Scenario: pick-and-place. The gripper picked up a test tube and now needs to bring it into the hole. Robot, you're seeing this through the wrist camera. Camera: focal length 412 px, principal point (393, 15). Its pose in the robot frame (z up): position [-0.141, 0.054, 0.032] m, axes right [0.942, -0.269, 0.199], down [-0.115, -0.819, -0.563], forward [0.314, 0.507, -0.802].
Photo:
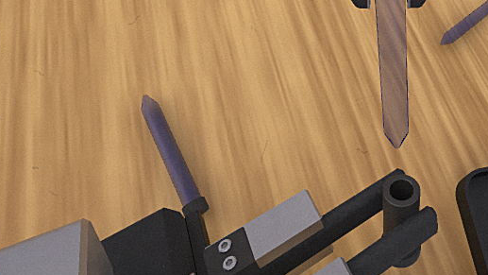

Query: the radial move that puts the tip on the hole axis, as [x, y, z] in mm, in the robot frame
[1.6, -1.5, 0.9]
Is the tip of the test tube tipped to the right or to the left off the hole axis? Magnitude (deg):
2° right
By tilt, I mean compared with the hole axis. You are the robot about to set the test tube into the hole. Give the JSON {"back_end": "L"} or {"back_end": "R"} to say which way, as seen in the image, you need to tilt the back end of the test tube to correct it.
{"back_end": "R"}
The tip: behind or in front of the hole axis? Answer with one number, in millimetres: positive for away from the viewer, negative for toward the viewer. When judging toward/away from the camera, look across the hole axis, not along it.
1
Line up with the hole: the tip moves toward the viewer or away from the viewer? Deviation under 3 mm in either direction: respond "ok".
ok
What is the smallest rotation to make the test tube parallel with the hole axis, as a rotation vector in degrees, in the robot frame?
[1, 2, -1]
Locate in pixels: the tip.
(397, 146)
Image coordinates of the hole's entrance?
(401, 189)
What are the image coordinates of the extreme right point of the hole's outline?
(413, 189)
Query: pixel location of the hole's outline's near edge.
(401, 200)
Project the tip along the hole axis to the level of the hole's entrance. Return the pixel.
(396, 187)
